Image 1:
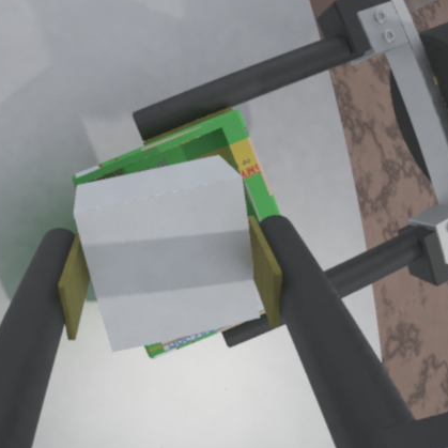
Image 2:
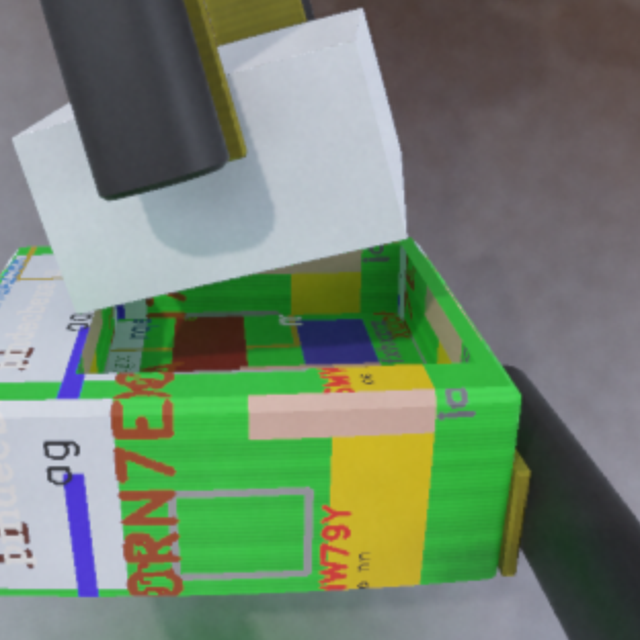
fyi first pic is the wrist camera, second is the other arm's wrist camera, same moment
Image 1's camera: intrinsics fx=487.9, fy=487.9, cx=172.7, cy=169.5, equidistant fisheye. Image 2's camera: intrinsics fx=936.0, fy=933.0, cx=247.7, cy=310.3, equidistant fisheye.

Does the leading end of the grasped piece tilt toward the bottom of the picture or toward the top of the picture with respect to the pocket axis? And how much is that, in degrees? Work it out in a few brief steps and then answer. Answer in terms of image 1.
Leading end at (161, 236)
20 mm back along its center line: (171, 263)
If it were straight, that would be at (164, 245)
The difference has a component of 18.6 px toward the bottom of the picture
At about 3.64 px/mm, that's 18.6 / 3.64 = 5.1 mm
Its tail end leans asin(5.1 / 20) = 15° that way, so its leading end points toward the top of the picture
Final answer: 15 degrees up

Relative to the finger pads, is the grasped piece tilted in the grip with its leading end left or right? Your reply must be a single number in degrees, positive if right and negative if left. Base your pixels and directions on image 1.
-7

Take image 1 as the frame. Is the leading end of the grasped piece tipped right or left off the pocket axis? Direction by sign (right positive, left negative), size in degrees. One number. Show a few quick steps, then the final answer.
Leading end at (161, 236)
20 mm back along its center line: (171, 263)
If it were straight, that would be at (164, 245)
The difference has a component of 6.6 px right
At about 3.71 px/mm, that's 6.6 / 3.71 = 1.8 mm
Its tail end leans asin(1.8 / 20) = 5° that way, so its leading end points left
Final answer: -5

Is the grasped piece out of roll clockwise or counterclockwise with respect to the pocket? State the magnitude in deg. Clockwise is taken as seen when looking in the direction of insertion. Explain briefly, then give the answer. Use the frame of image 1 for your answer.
Across its leading end, its midline runs from (93, 250) to (228, 220)
Matched to the pocket, that would run from (97, 261) to (226, 209)
So it's rolled about 10° clockwise
Final answer: 10 degrees clockwise

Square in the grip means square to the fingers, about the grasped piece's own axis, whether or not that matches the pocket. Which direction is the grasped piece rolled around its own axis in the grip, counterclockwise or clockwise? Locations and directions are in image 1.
counterclockwise

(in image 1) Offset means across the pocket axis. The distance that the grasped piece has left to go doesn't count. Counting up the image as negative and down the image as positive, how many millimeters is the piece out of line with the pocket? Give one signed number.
+3.8 mm

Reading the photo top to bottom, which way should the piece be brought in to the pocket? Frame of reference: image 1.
Toward the top

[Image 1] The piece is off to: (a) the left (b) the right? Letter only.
a

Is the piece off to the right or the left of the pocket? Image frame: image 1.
It's off to the left.
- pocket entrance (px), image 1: (182, 220)
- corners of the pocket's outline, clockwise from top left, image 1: (88, 181), (222, 127), (273, 257), (144, 311)
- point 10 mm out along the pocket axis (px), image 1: (185, 224)
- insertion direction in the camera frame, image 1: [-0.07, 0.00, 1.00]
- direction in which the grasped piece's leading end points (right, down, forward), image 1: [-0.15, -0.25, 0.96]
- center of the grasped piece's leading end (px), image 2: (257, 223)
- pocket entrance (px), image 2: (266, 297)
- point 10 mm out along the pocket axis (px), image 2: (265, 228)
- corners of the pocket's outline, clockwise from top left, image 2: (113, 250), (400, 243), (475, 362), (75, 374)
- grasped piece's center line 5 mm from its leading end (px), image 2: (247, 191)
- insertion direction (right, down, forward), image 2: [0.01, 0.93, 0.37]
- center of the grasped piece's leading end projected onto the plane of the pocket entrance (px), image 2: (257, 278)
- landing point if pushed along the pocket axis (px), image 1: (160, 232)
